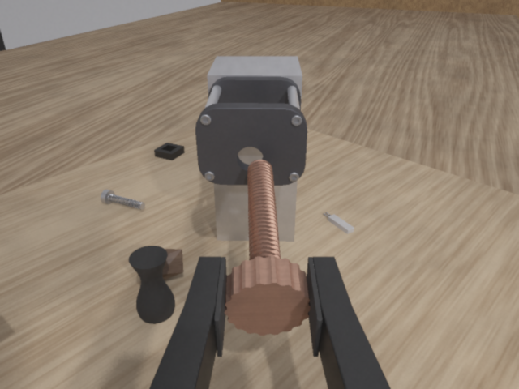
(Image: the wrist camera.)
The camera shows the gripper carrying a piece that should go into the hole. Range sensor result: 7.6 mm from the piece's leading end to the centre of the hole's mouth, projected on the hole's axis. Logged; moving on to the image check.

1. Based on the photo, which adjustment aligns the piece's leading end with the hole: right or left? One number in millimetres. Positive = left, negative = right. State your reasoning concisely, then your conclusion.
Tip at (259, 169), hole at (250, 159)
Gap along the axis ≈ 7.6 mm
Pushed straight in, it lands at (260, 162)
Its miss has a component of 10.3 px right
Scale that way ≈ 2.05 px/mm
Offset = 10.3 / 2.05 = 5.0 mm
So: 5.0
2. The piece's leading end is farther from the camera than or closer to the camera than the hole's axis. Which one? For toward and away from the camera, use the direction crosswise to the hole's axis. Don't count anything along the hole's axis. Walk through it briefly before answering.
Tip at (259, 169), hole at (250, 159)
Gap along the axis ≈ 7.6 mm
Pushed straight in, it lands at (260, 162)
Its miss has a component of 2.2 px farther from the camera
Scale that way ≈ 1.85 px/mm
Offset = 2.2 / 1.85 = 1.2 mm
So: Farther
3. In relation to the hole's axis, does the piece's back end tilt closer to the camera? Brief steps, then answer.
If it were straight, the piece would be seen about 27° from end-on
It's seen about 36° from end-on
Its back end leans 36 - 27 = 9° farther from the camera, so its tip points closer to the camera
So: No
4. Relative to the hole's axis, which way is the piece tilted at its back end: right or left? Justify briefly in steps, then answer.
Tip at (259, 169)
50 mm back along its center line: (264, 245)
If it were straight, that would be at (257, 229)
The difference has a component of 8.4 px right
At about 2.64 px/mm, that's 8.4 / 2.64 = 3.2 mm
Its back end leans asin(3.2 / 50) = 4° that way, so its tip points left
So: Right
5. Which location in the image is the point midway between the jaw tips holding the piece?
(266, 274)
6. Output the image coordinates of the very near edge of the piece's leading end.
(260, 159)
